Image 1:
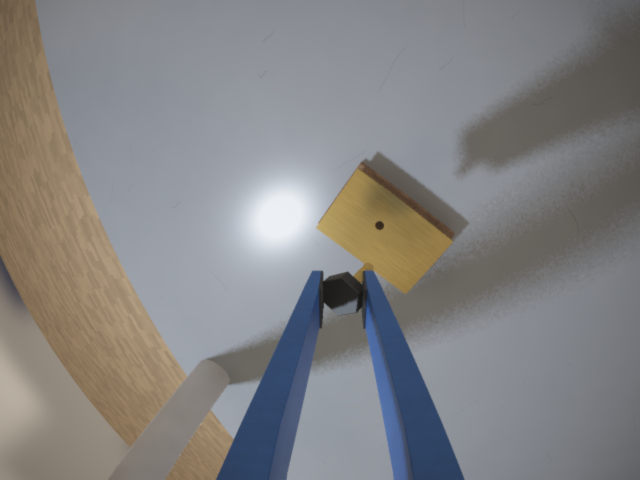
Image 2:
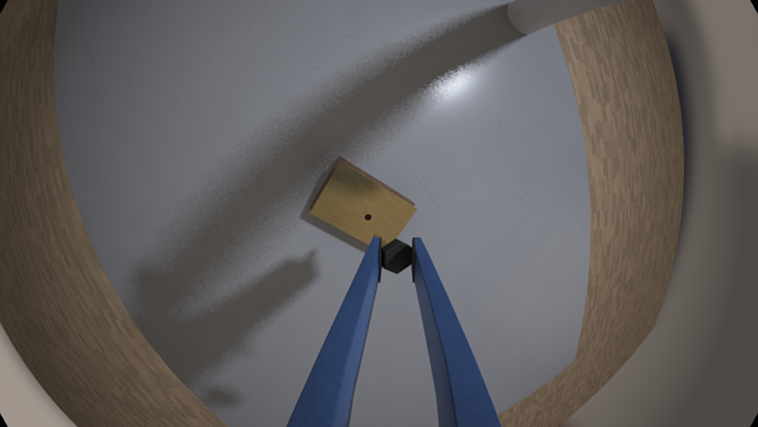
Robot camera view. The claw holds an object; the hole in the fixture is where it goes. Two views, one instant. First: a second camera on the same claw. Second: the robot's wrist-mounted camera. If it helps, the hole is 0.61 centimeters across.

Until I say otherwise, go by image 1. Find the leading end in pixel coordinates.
[368, 267]
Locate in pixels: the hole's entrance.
[379, 225]
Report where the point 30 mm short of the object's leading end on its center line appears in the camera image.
[343, 293]
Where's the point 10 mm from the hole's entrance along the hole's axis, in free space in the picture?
[378, 230]
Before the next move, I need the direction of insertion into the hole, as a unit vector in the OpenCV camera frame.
[0.27, -0.33, 0.91]
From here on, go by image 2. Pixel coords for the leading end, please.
[376, 236]
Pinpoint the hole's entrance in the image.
[368, 217]
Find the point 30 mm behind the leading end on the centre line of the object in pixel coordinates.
[396, 256]
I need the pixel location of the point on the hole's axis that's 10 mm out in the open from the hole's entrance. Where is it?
[369, 221]
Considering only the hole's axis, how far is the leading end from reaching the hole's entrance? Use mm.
54.9 mm
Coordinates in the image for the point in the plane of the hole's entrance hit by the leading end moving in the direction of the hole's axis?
[367, 210]
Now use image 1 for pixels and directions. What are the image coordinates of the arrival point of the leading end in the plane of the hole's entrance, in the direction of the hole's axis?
[379, 234]
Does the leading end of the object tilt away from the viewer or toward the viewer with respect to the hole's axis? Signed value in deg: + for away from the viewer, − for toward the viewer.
-4
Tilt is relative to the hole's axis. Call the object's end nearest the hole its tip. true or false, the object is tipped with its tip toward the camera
true
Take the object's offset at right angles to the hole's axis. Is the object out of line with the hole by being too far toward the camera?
No
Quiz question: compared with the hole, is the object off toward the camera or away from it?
Away from it
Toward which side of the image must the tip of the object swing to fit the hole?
Left
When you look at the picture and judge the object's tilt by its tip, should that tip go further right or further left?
The tip should go further left.
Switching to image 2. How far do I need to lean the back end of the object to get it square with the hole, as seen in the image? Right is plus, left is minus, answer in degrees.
-13°
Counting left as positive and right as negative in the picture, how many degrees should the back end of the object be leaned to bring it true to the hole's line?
13°
